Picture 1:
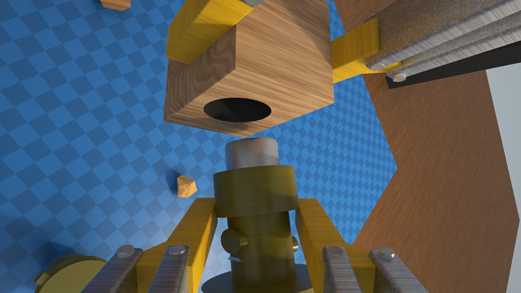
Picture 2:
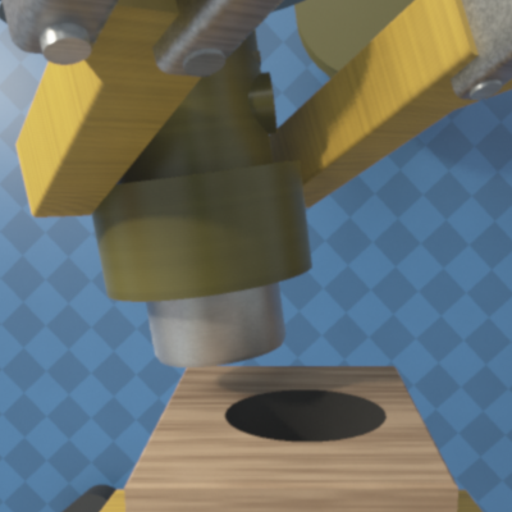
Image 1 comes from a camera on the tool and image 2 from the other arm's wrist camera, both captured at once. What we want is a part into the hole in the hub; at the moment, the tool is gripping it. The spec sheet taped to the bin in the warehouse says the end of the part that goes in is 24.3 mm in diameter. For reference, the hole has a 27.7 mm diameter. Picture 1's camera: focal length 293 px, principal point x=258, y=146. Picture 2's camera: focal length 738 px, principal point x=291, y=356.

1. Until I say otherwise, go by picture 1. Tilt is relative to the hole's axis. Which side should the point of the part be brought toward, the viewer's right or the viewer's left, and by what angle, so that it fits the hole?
The viewer's right, 6°
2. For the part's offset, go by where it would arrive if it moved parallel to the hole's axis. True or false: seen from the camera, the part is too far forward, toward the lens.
False
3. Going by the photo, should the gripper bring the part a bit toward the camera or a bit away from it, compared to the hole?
A bit toward the camera, 19 mm.
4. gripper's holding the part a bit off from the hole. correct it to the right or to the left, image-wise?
to the left
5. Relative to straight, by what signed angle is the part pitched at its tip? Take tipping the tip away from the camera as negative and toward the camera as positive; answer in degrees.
+3°
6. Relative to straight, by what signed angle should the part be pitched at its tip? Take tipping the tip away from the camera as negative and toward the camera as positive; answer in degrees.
-3°
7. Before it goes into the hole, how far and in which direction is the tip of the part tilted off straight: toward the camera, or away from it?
3° toward the camera
